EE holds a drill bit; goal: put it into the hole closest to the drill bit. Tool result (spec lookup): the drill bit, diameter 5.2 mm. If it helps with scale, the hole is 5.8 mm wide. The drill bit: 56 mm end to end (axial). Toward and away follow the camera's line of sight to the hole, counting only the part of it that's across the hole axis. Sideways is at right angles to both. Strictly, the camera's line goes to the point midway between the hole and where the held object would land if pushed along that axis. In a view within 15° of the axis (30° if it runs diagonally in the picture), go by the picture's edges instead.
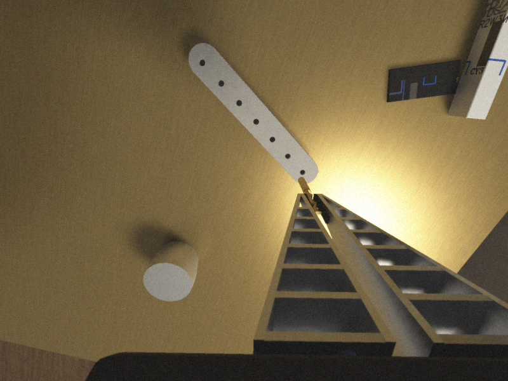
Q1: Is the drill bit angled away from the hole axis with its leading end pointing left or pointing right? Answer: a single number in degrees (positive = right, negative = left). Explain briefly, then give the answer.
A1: Leading end at [301, 179]
50 mm back along its center line: [315, 208]
If it were straight, that would be at [315, 208]
The difference has a component of 0.0 px right
At about 1.73 px/mm, that's 0.0 / 1.73 = 0.0 mm
Its tail end leans asin(0.0 / 50) = 0° that way
So: 0
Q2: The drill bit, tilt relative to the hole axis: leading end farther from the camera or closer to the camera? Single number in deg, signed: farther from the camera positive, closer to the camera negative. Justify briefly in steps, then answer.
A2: If it were straight, the drill bit would be seen about 22° from end-on
It's seen about 22° from end-on
Its tail end leans 22 - 22 = 0°
So: 0
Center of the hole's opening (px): [287, 156]
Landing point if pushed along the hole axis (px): [288, 154]
